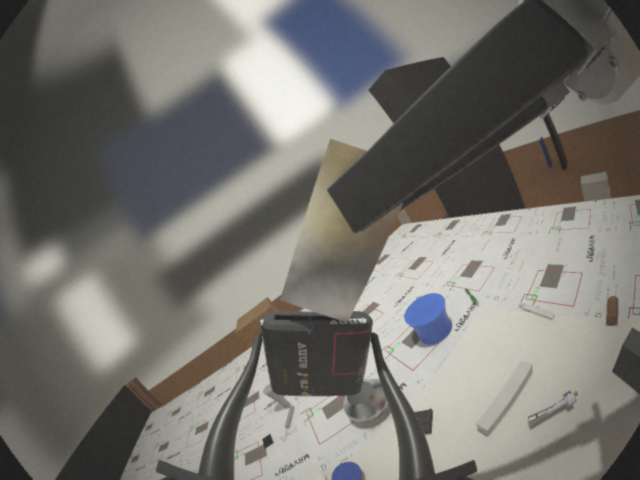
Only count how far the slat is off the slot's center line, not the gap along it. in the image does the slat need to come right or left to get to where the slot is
left
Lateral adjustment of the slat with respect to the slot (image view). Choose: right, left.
Left
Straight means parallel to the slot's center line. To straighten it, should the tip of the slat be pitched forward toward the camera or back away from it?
The tip should be pitched forward toward the camera.
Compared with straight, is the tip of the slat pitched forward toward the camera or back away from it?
The tip is pitched back away from the camera.
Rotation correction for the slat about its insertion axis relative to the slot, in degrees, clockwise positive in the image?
-7
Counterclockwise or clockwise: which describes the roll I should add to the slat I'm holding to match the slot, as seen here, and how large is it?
Counterclockwise, 7°.
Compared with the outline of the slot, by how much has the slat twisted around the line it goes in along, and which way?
Clockwise, 7°.
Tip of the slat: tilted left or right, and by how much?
Left by 17°
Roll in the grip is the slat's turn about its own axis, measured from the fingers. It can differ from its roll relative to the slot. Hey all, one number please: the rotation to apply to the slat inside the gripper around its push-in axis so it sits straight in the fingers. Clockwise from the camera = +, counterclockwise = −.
28°
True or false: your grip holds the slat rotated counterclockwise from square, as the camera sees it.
True
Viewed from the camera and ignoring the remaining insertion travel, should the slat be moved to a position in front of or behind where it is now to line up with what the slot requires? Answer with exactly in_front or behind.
behind
